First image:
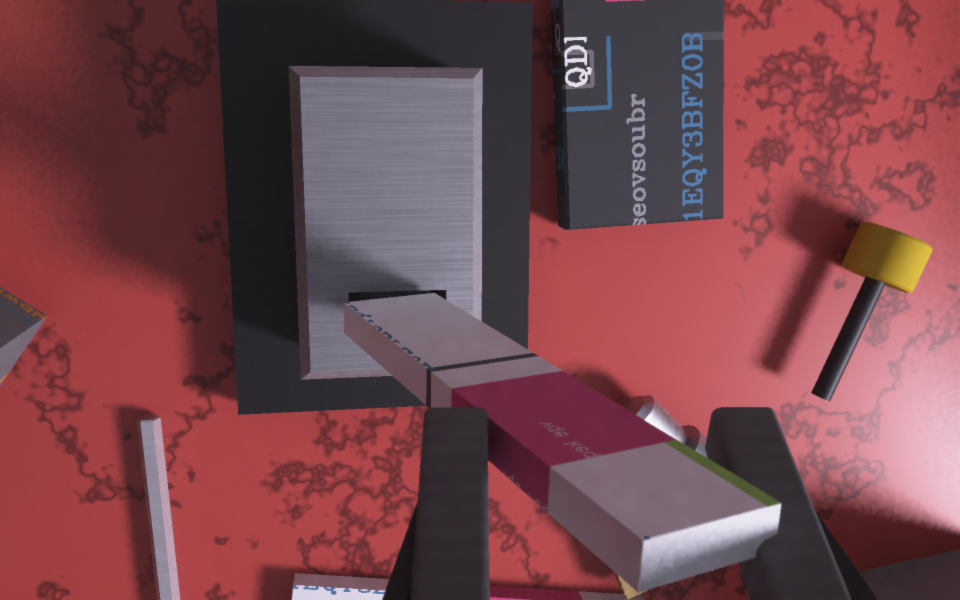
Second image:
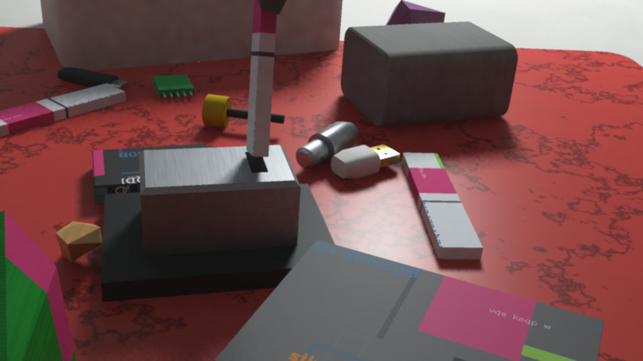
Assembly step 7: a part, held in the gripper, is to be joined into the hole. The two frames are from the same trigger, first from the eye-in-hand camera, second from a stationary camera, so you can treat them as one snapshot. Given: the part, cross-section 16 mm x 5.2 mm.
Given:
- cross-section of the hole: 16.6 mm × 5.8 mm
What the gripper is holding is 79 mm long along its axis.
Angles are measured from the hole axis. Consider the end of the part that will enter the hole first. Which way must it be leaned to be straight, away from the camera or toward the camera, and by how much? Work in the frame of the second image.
Away from the camera, 18°
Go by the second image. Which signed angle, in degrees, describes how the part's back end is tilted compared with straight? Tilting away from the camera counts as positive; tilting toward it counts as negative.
+18°
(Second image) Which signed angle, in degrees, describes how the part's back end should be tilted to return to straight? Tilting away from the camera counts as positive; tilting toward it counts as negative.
-18°
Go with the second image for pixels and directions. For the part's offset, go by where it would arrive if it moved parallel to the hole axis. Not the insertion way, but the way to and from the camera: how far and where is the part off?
2 mm too close to the camera
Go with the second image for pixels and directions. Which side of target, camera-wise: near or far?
Near.
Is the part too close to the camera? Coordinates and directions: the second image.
Yes.
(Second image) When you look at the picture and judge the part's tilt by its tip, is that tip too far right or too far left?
The tip is too far left.
